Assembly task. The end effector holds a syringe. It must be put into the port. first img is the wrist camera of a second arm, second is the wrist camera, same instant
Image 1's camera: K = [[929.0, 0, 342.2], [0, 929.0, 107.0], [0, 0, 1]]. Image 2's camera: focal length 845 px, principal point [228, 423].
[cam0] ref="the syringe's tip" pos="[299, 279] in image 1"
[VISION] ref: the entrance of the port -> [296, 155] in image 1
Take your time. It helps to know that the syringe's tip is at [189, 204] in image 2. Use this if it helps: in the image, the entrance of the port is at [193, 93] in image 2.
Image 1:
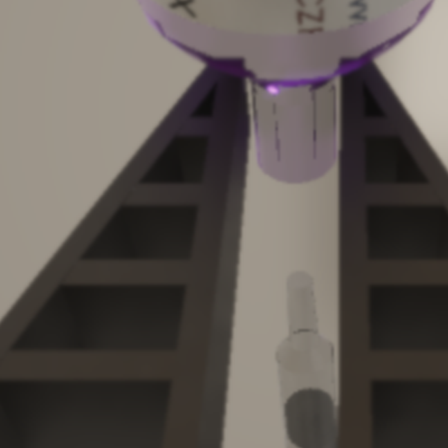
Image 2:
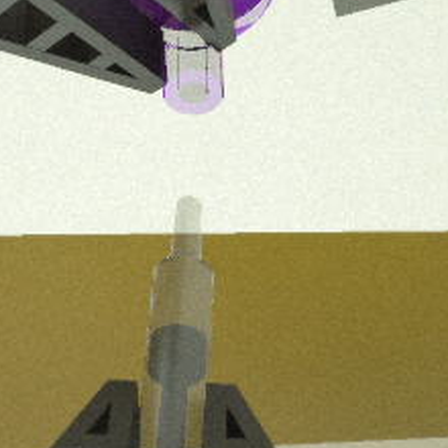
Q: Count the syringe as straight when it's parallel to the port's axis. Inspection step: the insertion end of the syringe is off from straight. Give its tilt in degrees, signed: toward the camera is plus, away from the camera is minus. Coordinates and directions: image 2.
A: -9°
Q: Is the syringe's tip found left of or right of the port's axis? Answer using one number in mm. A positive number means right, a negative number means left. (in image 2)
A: -1.5
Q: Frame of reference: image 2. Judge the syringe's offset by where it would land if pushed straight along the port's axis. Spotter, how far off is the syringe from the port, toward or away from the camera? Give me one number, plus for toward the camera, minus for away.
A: +1.3 mm
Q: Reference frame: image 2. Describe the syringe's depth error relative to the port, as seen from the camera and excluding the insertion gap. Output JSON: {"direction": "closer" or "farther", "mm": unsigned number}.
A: {"direction": "closer", "mm": 1.3}
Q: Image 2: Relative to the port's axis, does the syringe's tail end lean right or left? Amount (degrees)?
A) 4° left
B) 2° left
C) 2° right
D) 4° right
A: A
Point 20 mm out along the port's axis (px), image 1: [300, 243]
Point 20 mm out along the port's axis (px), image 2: [196, 177]
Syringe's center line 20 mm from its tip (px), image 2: [182, 289]
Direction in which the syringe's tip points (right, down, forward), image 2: [0.03, -0.86, 0.51]
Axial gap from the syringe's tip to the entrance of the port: 27.0 mm
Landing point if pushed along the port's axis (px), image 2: [185, 88]
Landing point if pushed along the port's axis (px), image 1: [293, 163]
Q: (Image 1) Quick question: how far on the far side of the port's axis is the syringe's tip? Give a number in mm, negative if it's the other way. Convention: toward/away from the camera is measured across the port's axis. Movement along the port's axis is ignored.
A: -1.9
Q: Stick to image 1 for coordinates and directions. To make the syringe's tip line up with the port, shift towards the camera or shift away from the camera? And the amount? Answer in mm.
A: 1.9 mm away
